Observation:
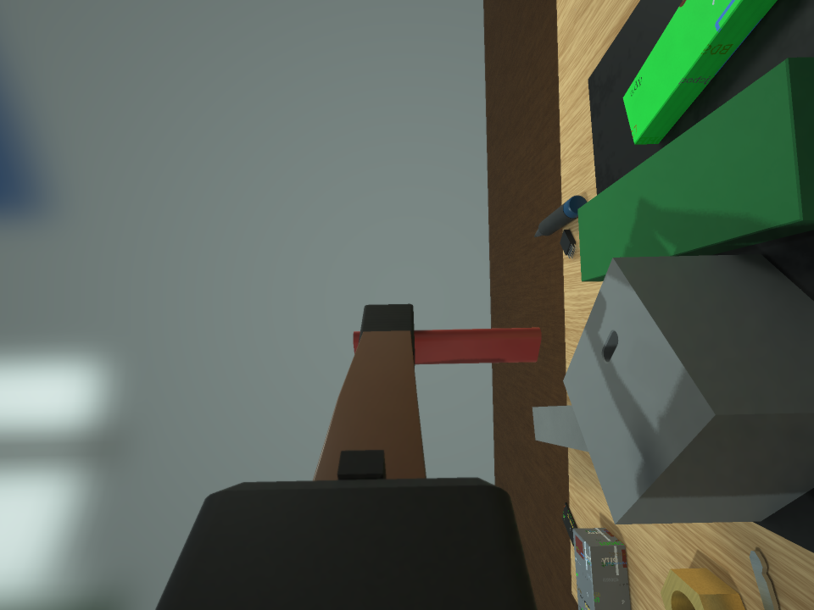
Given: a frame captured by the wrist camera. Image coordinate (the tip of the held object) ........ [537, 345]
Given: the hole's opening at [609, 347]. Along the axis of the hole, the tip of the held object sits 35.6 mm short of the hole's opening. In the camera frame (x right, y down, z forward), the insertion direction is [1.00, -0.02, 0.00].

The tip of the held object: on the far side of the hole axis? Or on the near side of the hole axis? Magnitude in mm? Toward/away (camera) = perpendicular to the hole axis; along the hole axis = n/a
Near side, 4.8 mm
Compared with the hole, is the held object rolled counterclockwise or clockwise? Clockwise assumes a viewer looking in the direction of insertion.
Counterclockwise
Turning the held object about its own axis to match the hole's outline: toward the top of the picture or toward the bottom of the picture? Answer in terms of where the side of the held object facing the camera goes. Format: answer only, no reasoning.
Down
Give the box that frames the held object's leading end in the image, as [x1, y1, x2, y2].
[533, 327, 541, 361]
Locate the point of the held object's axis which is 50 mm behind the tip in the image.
[428, 347]
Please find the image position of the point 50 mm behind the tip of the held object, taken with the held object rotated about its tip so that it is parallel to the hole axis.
[428, 347]
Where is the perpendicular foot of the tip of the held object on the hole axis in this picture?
[534, 348]
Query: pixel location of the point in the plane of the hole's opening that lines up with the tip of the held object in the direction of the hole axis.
[614, 343]
